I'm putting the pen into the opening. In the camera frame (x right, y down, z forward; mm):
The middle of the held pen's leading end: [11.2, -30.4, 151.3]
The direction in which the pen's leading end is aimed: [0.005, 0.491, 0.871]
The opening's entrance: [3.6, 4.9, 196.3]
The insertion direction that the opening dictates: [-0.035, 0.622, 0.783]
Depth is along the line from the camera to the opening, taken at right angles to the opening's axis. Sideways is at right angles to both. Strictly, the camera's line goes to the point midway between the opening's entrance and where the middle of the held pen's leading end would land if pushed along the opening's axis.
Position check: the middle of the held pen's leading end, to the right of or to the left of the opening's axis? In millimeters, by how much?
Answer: 5.6 mm right

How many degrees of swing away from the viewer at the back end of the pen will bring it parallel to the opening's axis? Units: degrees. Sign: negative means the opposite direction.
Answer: 9.3

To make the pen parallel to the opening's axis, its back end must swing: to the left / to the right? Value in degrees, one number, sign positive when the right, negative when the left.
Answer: 1.4
